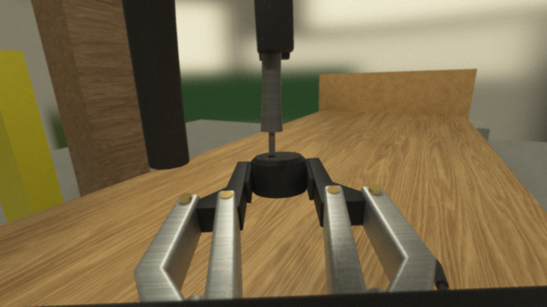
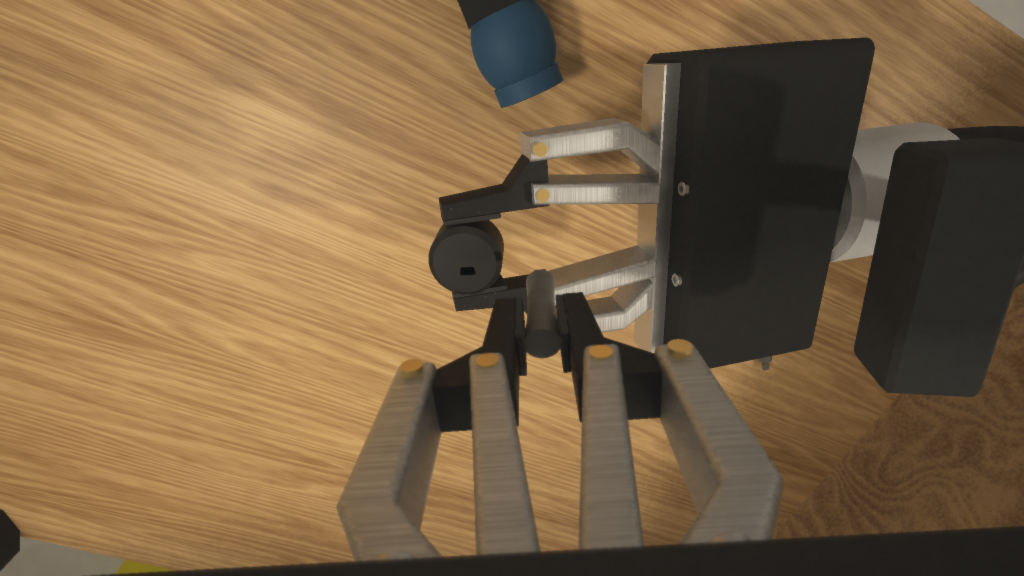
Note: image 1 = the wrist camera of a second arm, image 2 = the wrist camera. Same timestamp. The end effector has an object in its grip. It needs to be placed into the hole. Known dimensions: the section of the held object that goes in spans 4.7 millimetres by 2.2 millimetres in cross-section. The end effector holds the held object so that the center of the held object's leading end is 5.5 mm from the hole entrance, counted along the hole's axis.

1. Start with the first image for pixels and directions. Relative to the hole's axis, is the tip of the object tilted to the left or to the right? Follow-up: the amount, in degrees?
Left, 3°

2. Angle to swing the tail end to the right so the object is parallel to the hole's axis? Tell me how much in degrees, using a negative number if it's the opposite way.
-3

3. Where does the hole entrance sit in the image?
x=271, y=156

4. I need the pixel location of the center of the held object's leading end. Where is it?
x=271, y=154

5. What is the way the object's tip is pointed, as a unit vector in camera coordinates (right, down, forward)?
[0.00, 0.98, 0.17]

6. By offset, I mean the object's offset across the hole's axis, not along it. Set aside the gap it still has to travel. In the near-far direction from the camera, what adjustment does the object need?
Move it farther from the camera.

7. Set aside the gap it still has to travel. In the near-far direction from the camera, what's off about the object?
It's too near the camera.

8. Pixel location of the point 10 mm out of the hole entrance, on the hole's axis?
x=270, y=134

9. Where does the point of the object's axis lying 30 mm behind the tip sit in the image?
x=271, y=68

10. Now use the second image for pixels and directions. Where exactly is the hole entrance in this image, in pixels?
x=467, y=271

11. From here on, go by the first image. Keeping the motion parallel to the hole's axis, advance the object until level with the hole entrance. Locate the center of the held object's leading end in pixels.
x=272, y=169

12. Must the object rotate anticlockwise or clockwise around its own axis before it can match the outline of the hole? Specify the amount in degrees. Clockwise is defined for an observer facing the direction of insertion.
Clockwise, 1°

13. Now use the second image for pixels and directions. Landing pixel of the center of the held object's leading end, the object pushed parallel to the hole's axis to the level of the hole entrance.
x=539, y=265

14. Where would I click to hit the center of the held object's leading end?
x=540, y=271

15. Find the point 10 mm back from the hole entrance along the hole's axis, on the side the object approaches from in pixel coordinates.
x=464, y=283

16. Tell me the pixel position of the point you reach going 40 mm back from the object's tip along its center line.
x=541, y=328
